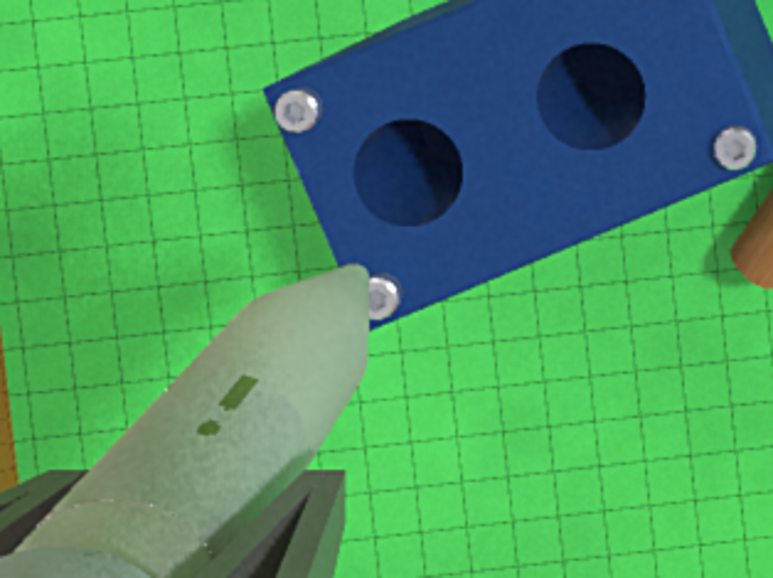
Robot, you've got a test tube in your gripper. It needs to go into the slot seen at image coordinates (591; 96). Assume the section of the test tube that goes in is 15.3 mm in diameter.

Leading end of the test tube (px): [353, 278]
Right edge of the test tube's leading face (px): [369, 277]
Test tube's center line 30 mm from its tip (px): [198, 480]
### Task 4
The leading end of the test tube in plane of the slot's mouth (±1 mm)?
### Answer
No
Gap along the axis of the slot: 32.6 mm
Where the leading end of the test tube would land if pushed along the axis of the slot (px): [460, 169]
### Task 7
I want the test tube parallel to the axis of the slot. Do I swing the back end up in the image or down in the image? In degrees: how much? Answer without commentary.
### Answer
Up, 2.9°
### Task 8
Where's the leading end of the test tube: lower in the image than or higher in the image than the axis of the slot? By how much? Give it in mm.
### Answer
Lower, 12.1 mm
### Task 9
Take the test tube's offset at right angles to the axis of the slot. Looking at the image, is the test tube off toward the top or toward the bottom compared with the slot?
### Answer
It's off toward the bottom of the image.
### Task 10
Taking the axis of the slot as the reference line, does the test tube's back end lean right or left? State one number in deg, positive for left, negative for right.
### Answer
-4.6
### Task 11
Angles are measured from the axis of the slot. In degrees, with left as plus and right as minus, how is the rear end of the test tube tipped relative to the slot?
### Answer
-4.6°
